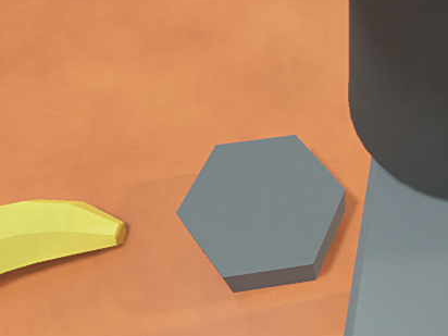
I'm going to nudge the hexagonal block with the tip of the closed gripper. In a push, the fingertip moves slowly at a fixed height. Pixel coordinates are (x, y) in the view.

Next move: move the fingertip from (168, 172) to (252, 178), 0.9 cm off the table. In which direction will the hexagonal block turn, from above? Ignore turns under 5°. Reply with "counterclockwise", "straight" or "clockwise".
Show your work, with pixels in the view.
In the view, it goes mostly right.
The center of mass is at (265, 211).
The push's line passes above the center of mass.
Pushing right, above the center of mass, turns it clockwise.
Answer: clockwise
